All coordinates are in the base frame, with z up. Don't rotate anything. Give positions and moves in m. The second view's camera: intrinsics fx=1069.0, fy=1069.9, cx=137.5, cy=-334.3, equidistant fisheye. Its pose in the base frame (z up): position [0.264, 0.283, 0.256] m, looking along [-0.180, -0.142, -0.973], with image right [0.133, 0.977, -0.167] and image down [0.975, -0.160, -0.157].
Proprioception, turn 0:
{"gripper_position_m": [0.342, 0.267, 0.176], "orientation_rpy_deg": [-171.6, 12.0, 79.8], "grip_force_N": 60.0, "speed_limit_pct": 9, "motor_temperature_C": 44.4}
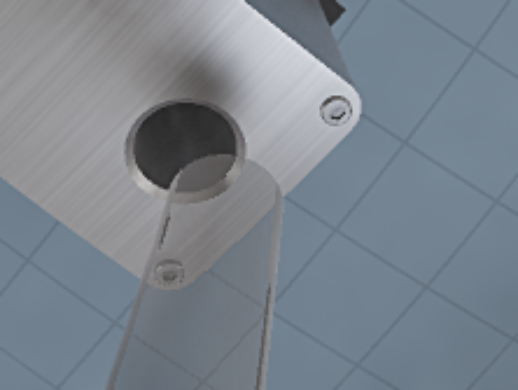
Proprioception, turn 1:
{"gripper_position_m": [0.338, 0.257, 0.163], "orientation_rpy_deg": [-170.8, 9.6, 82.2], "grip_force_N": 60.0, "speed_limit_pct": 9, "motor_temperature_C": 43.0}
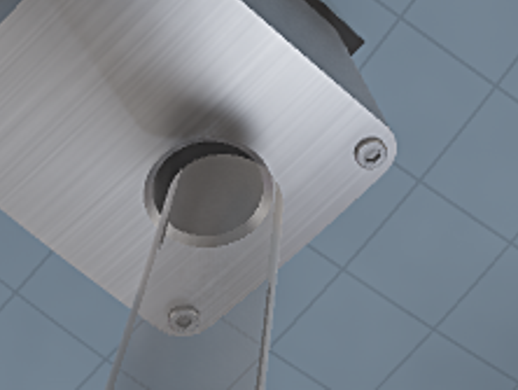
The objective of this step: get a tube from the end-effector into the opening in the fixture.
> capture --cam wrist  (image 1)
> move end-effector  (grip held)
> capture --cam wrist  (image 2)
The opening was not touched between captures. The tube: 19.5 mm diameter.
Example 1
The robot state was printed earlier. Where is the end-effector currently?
[0.338, 0.257, 0.163]
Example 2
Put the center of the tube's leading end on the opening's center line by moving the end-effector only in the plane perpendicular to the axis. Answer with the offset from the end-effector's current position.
[0.005, -0.003, -0.001]
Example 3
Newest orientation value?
[-170.8, 9.6, 82.2]
